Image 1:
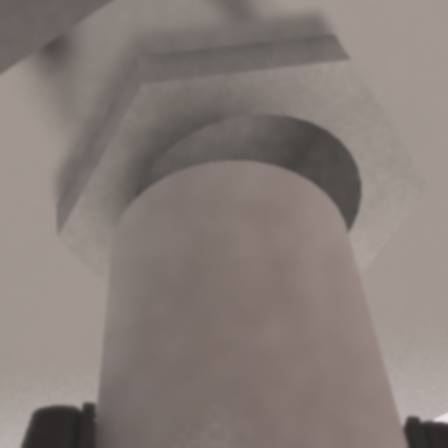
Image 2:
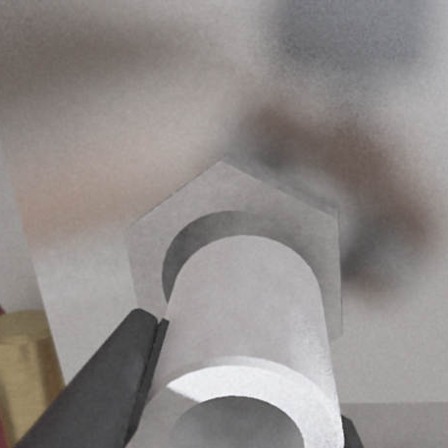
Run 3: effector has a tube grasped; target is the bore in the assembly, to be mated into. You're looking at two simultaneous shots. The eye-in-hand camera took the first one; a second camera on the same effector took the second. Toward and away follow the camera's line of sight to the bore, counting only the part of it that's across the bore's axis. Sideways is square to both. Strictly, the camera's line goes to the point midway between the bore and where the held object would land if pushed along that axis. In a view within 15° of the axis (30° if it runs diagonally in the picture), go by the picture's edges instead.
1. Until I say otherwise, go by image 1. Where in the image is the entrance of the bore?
x=248, y=212
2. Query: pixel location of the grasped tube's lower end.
x=230, y=256
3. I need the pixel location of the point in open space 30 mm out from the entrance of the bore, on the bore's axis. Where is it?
x=303, y=379
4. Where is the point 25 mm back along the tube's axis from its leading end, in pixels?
x=244, y=410
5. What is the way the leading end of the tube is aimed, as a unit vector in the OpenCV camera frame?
[-0.02, -0.52, 0.85]
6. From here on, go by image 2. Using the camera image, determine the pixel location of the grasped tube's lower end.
x=246, y=306
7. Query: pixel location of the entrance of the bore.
x=234, y=285
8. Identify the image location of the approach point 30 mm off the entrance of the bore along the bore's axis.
x=208, y=340
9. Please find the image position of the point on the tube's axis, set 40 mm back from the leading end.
x=238, y=416
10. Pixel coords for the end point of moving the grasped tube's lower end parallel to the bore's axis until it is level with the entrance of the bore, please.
x=252, y=292
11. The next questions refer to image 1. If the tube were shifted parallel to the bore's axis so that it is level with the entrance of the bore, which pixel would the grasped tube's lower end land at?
x=218, y=217
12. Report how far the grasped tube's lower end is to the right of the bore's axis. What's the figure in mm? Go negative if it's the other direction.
-4.3
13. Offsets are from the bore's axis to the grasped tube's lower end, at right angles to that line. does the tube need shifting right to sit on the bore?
yes
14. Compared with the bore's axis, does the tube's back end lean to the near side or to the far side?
near side
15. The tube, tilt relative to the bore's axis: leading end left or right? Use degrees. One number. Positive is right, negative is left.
7
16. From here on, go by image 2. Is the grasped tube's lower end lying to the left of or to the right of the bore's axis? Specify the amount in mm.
right, 4.4 mm
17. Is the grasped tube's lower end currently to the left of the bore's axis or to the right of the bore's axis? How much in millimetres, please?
right, 4.4 mm
